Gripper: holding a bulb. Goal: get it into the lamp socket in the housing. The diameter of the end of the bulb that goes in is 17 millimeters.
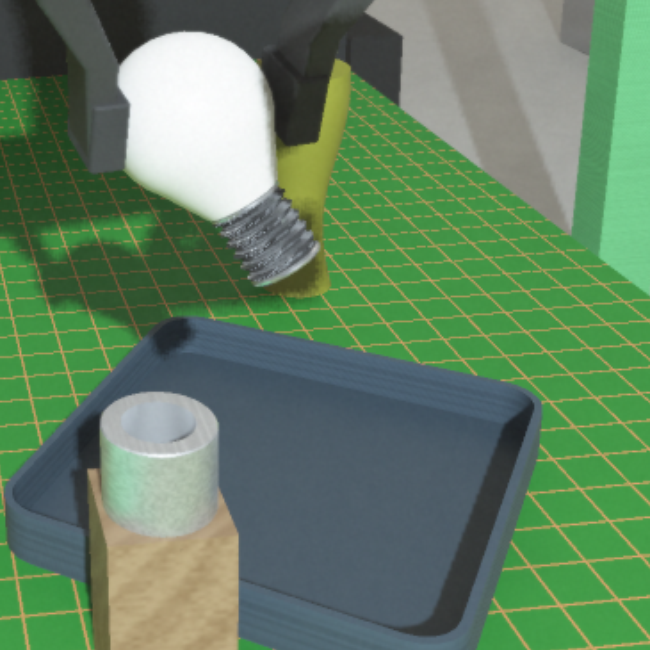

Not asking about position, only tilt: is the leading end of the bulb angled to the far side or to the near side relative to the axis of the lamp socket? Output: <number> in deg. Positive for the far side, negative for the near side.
-11
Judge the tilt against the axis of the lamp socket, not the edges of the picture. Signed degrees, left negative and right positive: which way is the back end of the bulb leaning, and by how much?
-33°
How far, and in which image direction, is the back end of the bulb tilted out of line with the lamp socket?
33° to the left
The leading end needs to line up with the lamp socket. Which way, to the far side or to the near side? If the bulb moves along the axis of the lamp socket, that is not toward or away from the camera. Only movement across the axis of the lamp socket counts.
Far side
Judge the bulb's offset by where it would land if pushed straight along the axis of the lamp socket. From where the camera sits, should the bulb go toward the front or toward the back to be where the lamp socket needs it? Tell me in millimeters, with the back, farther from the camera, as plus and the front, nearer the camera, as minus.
+14.9 mm
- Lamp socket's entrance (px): (158, 421)
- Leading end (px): (287, 266)
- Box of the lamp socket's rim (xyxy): [120, 401, 196, 443]
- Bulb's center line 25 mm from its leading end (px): (221, 167)
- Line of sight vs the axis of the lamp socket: 58 degrees
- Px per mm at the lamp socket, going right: 4.2
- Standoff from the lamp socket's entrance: 48.9 mm
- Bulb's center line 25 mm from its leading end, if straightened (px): (289, 155)
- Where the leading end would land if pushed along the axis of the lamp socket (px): (282, 465)
